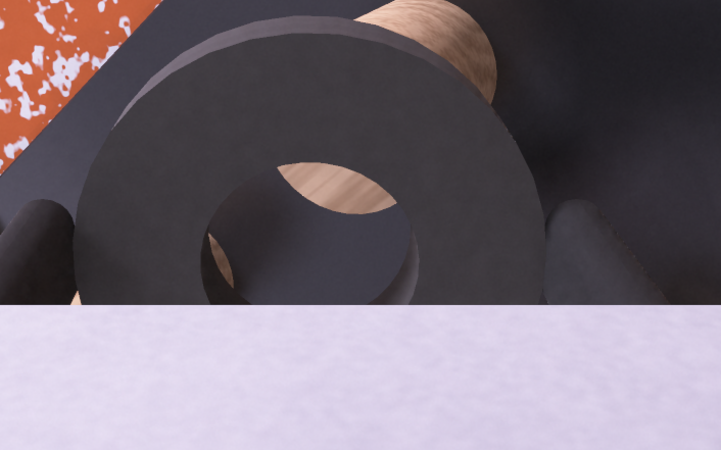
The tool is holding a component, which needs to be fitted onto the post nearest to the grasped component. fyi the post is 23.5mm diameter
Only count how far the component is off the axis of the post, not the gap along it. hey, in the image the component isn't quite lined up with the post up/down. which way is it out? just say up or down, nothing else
down
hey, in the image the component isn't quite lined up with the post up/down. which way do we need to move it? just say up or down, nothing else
up
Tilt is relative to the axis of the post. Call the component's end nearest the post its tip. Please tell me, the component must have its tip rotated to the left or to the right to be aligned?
To the right.
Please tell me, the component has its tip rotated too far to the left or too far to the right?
Too far to the left.
